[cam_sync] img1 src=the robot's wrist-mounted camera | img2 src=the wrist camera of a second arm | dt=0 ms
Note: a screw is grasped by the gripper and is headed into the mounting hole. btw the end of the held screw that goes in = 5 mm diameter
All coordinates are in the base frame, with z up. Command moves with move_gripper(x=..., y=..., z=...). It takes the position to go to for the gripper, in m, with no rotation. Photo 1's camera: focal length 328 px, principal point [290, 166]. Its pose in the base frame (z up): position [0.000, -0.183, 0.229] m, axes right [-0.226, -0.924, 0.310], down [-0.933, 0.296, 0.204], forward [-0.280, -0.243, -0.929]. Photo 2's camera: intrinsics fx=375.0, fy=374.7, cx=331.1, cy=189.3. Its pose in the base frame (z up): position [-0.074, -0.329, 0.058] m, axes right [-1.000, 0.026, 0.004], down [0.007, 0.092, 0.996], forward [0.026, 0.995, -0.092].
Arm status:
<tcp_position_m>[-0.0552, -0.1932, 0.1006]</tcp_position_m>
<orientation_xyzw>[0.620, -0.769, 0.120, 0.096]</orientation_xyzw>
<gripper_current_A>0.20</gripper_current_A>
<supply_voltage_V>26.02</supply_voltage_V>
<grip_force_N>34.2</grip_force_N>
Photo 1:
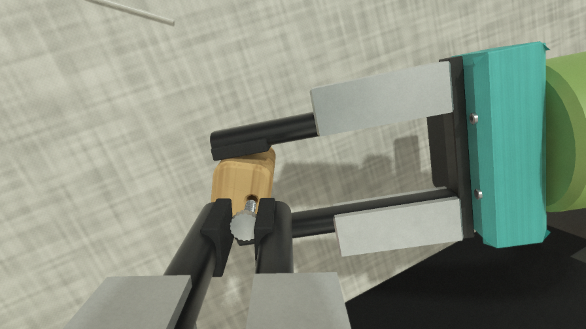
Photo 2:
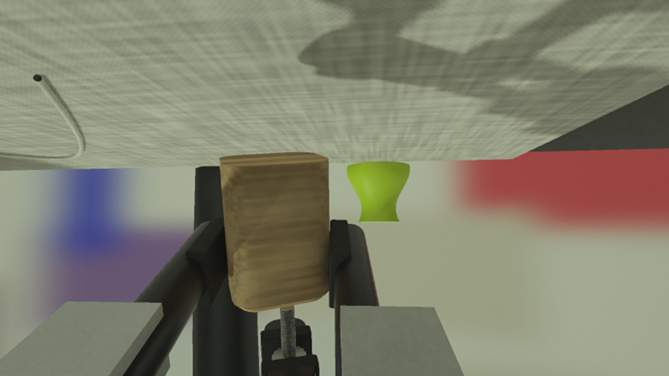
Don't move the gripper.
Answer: move_gripper(x=-0.0552, y=-0.1932, z=0.1006)
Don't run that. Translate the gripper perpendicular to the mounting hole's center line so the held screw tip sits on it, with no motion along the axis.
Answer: move_gripper(x=-0.0552, y=-0.1932, z=0.1006)
